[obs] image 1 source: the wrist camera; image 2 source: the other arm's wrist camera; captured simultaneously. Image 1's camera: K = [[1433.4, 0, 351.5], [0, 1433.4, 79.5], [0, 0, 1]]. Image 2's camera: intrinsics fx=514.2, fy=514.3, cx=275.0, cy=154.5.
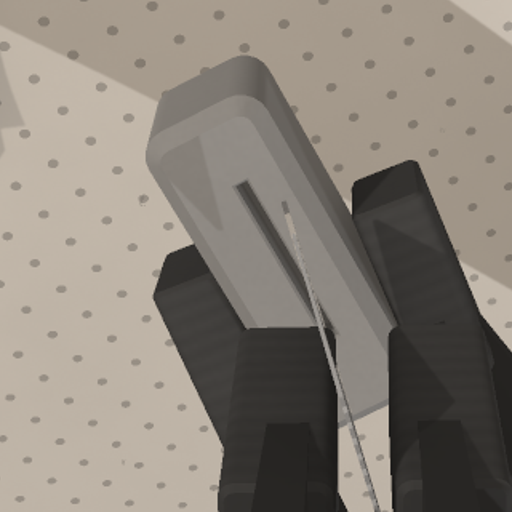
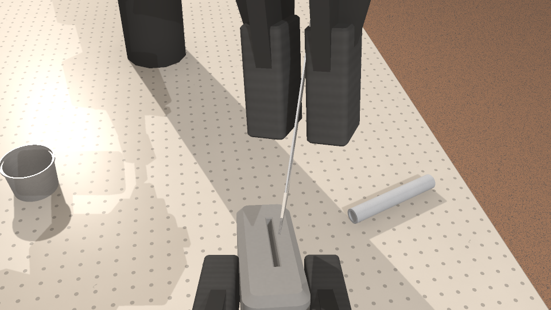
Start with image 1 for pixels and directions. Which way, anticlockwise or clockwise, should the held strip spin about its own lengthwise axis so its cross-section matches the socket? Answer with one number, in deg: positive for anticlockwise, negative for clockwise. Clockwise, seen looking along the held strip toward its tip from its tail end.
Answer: 12
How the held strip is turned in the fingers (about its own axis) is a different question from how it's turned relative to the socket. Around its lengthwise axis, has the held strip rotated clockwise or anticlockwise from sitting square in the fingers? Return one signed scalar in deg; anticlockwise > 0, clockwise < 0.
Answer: 15
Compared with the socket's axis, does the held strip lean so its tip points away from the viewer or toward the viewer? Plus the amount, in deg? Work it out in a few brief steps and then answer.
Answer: Tip at (311, 289)
30 mm back along its center line: (350, 421)
If it were straight, that would be at (317, 450)
The difference has a component of 26.3 px toward the viewer
At about 10.43 px/mm, that's 26.3 / 10.43 = 2.5 mm
Its tail end leans asin(2.5 / 30) = 5° that way, so its tip points away from the viewer
Final answer: 5° away
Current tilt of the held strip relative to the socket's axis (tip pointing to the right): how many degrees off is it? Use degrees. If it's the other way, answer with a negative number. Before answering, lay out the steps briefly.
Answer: Tip at (311, 289)
30 mm back along its center line: (350, 421)
If it were straight, that would be at (317, 450)
The difference has a component of 33.4 px to the right
At about 11.95 px/mm, that's 33.4 / 11.95 = 2.8 mm
Its tail end leans asin(2.8 / 30) = 5° that way, so its tip points to the left
Final answer: -5
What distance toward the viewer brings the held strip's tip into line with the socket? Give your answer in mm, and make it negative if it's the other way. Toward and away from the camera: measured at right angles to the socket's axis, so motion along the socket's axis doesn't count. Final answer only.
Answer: -0.5
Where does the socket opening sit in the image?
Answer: (287, 262)
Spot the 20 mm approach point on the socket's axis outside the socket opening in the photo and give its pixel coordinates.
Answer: (288, 353)
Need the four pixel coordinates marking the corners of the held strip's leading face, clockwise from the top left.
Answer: (281, 204), (287, 203), (339, 370), (334, 372)
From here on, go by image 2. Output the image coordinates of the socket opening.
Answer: (272, 239)
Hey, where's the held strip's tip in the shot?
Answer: (283, 213)
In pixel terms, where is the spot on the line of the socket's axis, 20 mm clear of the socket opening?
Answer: (273, 164)
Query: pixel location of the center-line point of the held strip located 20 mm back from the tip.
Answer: (295, 132)
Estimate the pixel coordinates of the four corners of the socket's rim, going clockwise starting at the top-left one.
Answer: (266, 217), (271, 217), (280, 265), (274, 266)
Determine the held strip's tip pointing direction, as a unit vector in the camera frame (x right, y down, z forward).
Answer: [-0.13, 0.93, 0.36]
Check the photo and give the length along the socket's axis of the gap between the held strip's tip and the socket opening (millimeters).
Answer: 7.6
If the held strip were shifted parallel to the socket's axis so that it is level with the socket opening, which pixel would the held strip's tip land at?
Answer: (282, 240)
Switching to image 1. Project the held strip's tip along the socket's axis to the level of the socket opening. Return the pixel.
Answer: (309, 257)
